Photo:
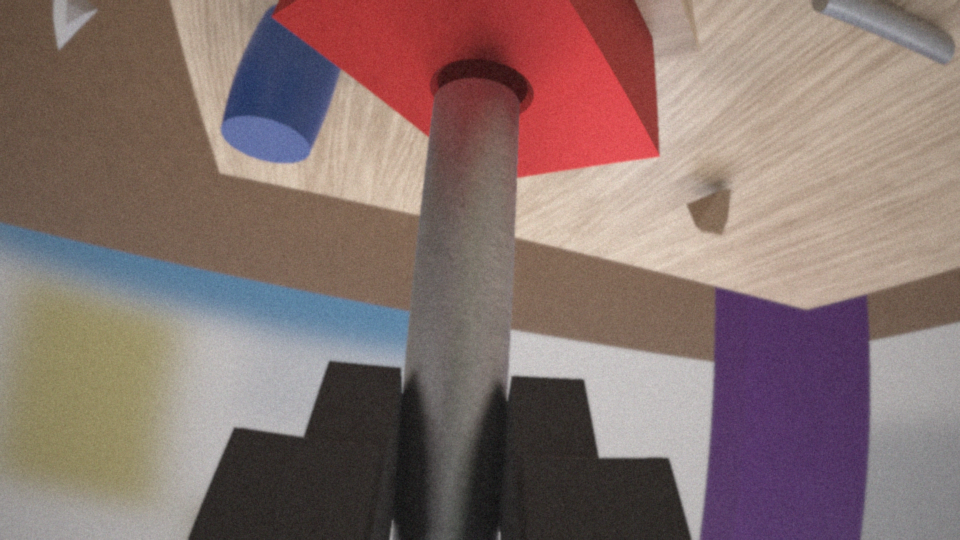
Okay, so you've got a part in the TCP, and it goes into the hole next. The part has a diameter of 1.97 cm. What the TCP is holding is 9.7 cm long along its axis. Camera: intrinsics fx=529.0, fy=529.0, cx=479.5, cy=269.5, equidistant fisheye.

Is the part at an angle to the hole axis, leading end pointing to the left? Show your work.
Leading end at x=476, y=104
50 mm back along its center line: x=460, y=320
If it were straight, that would be at x=445, y=319
The difference has a component of 14.2 px to the right
At about 5.15 px/mm, that's 14.2 / 5.15 = 2.8 mm
Its back end leans asin(2.8 / 50) = 3° that way, so its leading end points to the left
Final answer: yes

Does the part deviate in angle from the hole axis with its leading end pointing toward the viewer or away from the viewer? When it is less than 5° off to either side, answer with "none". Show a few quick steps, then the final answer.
If it were straight, the part would be seen about 56° from end-on
It's seen about 54° from end-on
Its back end leans 56 - 54 = 2° toward the viewer, so its leading end points away from the viewer
Final answer: none

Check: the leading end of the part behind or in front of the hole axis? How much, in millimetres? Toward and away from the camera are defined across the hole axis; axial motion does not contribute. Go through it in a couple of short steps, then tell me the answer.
Leading end at x=476, y=104, hole at x=481, y=92
Gap along the axis ≈ 3.6 mm
Pushed straight in, it lands at x=478, y=92
Its miss has a component of 0.5 px away from the viewer
Scale that way ≈ 2.47 px/mm
Offset = 0.5 / 2.47 = 0.2 mm
Final answer: behind, 0.2 mm

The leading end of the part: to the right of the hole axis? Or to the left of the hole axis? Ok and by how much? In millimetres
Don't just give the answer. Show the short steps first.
Leading end at x=476, y=104, hole at x=481, y=92
Gap along the axis ≈ 3.6 mm
Pushed straight in, it lands at x=478, y=92
Its miss has a component of 3.1 px to the left
Scale that way ≈ 4.31 px/mm
Offset = 3.1 / 4.31 = 0.7 mm
Final answer: left, 0.7 mm
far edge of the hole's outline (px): x=477, y=116
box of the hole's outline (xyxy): [436, 63, 527, 117]
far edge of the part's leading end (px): x=473, y=127
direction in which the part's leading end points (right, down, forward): [0.06, -0.95, 0.30]
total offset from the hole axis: 0.7 mm
